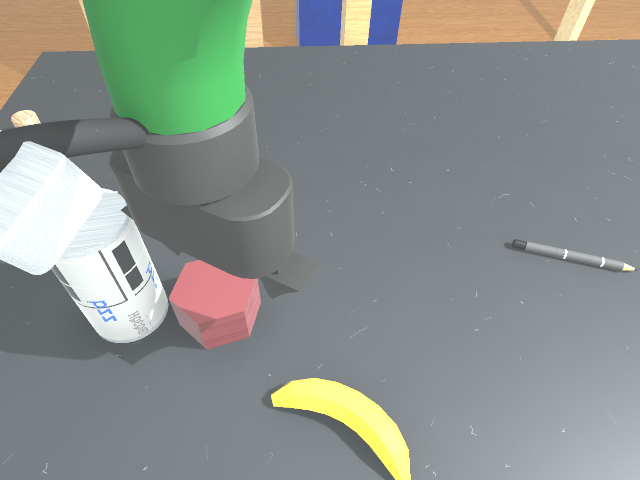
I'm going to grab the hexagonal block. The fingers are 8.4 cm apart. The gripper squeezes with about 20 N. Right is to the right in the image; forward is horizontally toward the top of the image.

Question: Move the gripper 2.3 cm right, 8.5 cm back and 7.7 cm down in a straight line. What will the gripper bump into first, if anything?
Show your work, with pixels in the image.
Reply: Path of the gripper's tip: [224, 274] to [253, 428]
Height above the table: 8.7 cm to 0.9 cm
Nothing is in the way.
Answer: Nothing
